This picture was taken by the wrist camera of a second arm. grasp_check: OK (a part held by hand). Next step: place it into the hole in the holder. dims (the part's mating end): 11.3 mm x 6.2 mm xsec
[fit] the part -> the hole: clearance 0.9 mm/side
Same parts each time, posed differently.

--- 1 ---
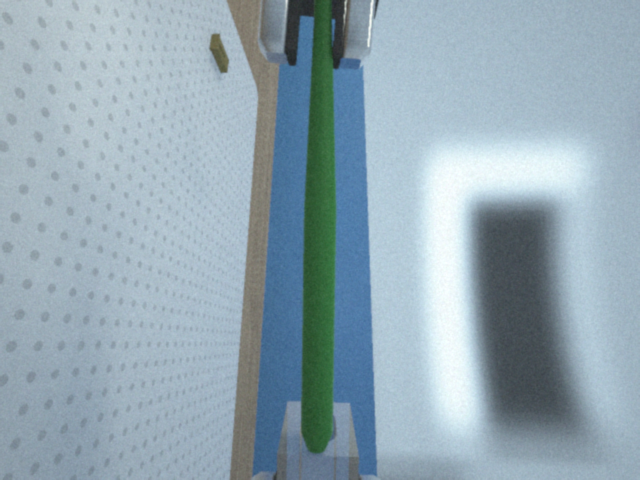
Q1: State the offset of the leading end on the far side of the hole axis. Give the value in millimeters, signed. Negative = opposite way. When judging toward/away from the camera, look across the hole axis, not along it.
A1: -7.8
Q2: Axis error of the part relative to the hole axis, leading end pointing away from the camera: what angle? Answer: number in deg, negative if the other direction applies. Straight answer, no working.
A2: 0
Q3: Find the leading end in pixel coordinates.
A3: (316, 442)
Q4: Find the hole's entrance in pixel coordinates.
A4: (318, 425)

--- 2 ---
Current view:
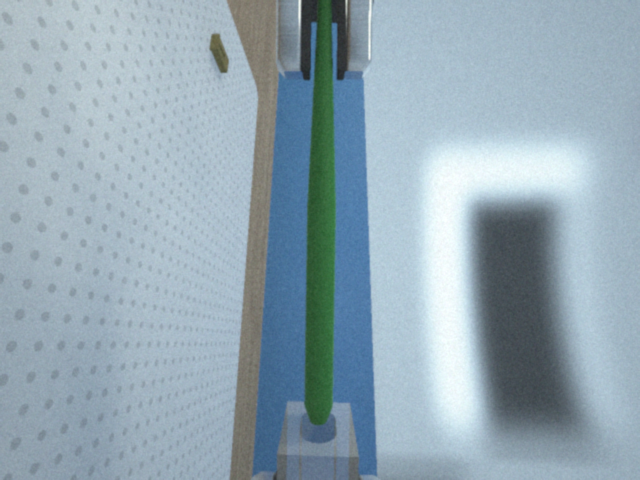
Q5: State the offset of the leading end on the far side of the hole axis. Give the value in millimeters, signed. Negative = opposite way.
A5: 0.0
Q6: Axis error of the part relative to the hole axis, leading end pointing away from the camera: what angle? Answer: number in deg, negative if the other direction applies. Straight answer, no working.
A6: 0
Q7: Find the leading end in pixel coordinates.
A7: (318, 416)
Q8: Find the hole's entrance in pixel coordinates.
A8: (318, 425)

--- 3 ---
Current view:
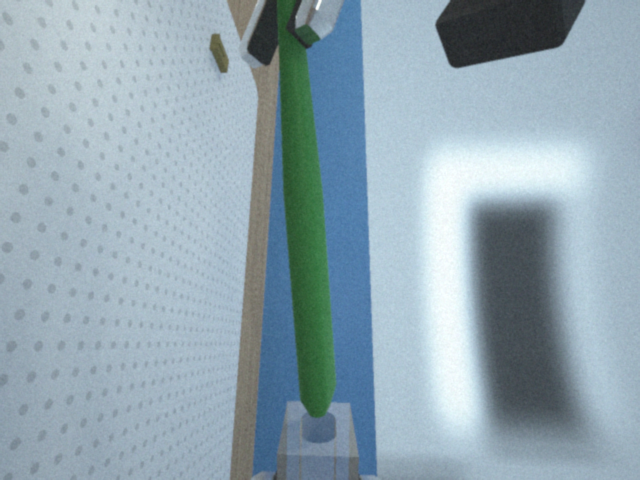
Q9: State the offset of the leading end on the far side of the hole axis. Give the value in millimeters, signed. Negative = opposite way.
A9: -2.4
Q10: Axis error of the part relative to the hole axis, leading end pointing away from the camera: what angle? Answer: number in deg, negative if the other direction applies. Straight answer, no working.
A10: 4
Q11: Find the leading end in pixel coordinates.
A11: (320, 408)
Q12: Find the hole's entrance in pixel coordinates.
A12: (318, 425)

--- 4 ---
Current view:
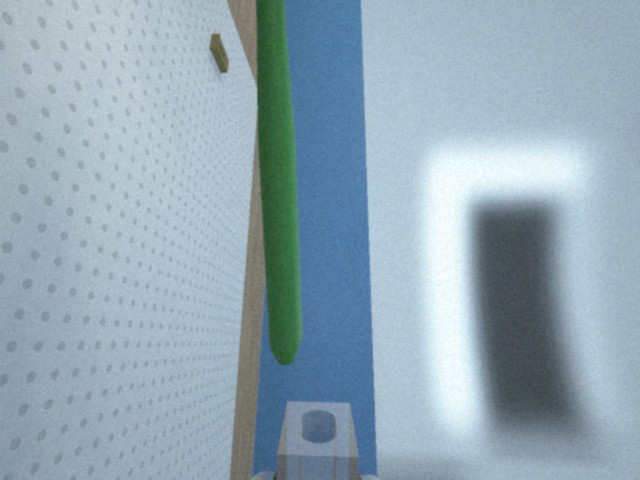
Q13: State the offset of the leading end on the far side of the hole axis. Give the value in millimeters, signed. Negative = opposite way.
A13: -0.2
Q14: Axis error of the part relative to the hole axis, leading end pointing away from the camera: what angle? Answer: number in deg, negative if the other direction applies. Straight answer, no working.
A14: 9
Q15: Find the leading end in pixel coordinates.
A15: (287, 357)
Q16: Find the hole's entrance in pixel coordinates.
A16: (318, 425)
